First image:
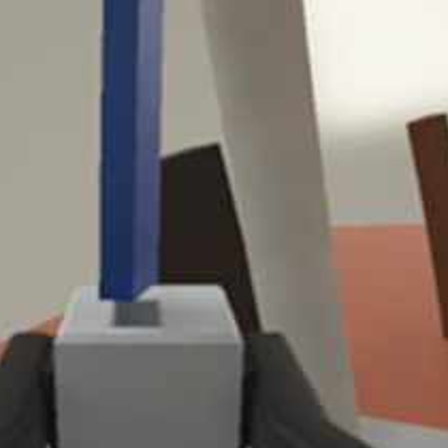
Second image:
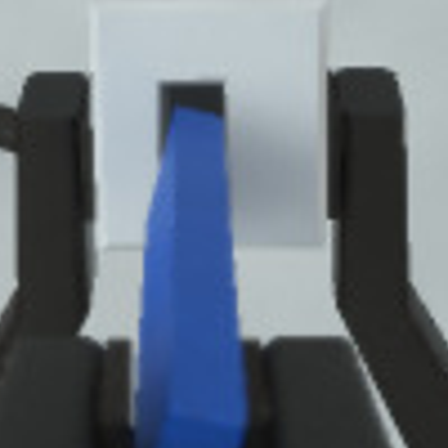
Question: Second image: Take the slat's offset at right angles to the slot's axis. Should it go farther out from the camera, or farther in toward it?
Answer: Farther in toward the camera, 1 mm.

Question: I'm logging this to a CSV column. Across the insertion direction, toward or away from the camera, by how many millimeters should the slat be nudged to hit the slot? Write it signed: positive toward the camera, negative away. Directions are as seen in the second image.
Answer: 1

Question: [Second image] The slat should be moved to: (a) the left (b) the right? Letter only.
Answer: b

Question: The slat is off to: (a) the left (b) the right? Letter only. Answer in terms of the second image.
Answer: a

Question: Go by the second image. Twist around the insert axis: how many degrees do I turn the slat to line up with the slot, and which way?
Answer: 15.0°, counterclockwise

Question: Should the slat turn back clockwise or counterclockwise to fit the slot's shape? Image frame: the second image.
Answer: counterclockwise

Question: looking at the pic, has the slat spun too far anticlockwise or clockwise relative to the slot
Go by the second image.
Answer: clockwise
